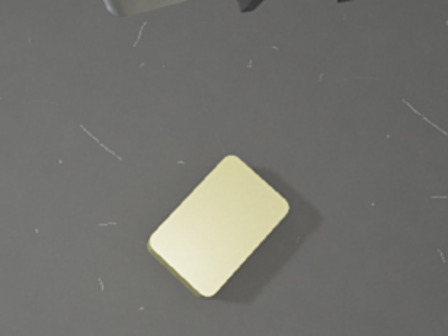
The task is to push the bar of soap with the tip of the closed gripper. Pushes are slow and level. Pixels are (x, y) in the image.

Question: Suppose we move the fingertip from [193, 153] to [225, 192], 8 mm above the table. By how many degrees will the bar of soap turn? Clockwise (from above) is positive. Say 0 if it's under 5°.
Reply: 20
